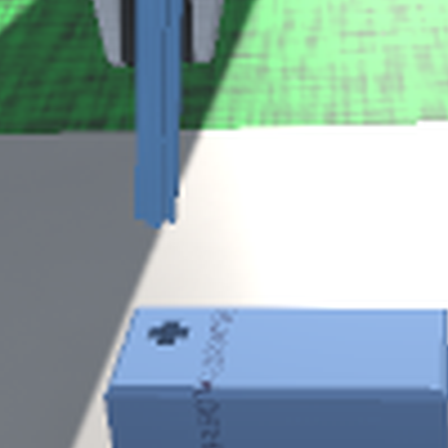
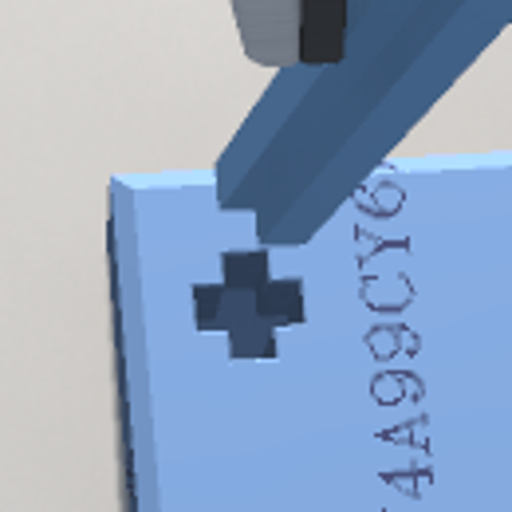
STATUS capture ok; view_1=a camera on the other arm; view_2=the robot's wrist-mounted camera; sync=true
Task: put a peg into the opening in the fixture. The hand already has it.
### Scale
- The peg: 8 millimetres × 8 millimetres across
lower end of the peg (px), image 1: [156, 217]
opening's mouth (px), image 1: [168, 332]
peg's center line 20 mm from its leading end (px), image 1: [157, 127]
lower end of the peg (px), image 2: [276, 186]
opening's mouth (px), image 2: [249, 305]
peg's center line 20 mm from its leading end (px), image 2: [349, 93]
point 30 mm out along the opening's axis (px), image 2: [283, 203]
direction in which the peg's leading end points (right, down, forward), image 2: [-0.24, 0.12, 0.96]
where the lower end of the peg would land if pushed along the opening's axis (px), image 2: [247, 278]
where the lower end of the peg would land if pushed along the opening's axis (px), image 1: [170, 326]
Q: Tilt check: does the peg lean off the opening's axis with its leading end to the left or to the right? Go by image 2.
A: left
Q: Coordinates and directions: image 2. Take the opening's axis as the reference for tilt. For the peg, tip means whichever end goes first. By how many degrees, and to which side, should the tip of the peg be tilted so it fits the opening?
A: 7° to the right
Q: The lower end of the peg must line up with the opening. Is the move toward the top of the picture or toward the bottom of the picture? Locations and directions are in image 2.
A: down
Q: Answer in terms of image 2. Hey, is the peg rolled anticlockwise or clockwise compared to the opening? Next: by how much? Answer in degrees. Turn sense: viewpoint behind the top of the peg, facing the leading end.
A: 0°
